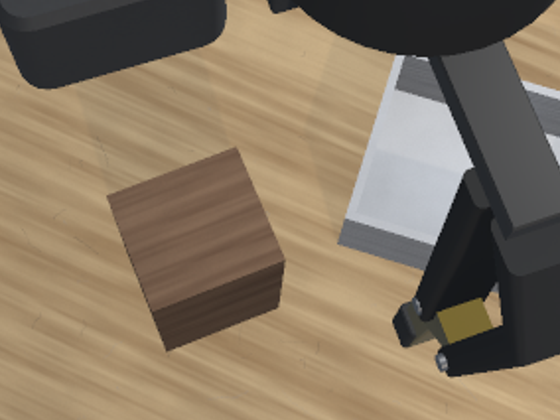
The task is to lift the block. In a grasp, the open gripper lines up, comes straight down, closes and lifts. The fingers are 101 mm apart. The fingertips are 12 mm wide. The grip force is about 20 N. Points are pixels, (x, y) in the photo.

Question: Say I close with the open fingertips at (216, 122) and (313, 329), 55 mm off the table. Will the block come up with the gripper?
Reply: Yes.
